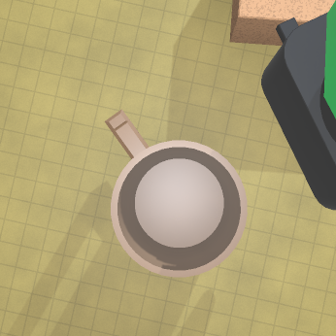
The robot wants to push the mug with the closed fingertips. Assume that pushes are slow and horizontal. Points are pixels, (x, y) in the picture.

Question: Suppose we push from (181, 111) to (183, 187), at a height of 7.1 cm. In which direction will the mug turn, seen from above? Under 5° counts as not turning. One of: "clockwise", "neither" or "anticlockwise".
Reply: clockwise
